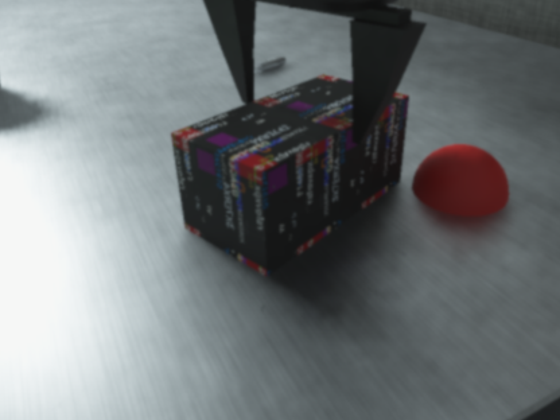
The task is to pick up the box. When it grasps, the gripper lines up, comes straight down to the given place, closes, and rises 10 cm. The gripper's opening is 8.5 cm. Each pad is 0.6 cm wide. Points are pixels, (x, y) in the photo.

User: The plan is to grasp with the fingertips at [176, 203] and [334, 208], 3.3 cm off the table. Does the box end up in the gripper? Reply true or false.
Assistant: false
